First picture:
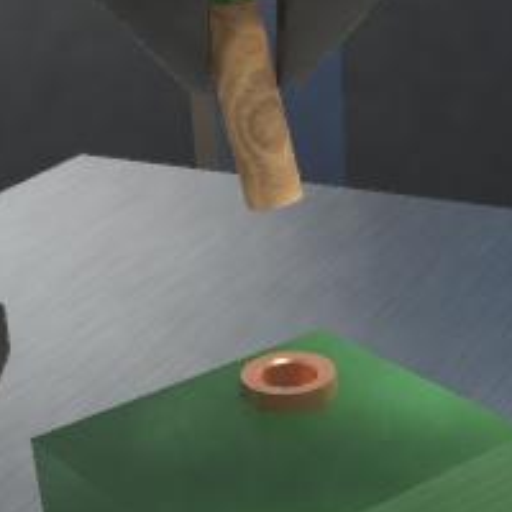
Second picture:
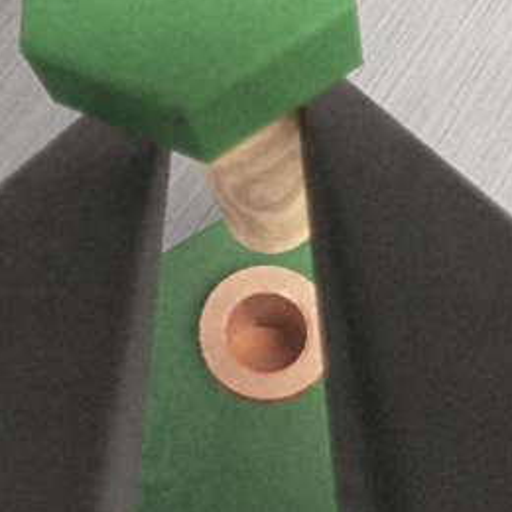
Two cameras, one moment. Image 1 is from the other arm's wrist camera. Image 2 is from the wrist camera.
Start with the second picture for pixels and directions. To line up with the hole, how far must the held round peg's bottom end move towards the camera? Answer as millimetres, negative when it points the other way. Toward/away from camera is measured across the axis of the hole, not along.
5.2

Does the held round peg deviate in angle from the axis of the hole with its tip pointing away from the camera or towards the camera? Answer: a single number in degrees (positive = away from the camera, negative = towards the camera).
-2

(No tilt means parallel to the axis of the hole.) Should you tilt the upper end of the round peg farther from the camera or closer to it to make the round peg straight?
closer

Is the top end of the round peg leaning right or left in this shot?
Left.

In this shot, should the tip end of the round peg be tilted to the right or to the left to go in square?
It should be tilted to the left.
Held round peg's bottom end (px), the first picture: [275, 200]
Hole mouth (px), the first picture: [288, 372]
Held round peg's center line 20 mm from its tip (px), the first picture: [248, 91]
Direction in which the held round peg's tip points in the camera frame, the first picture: [0.21, 0.89, 0.40]
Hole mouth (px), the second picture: [266, 330]
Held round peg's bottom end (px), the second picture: [272, 207]
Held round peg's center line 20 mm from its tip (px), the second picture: [241, 117]
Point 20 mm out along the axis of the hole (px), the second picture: [271, 287]
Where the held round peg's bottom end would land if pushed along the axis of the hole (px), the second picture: [264, 291]
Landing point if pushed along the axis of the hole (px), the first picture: [285, 359]
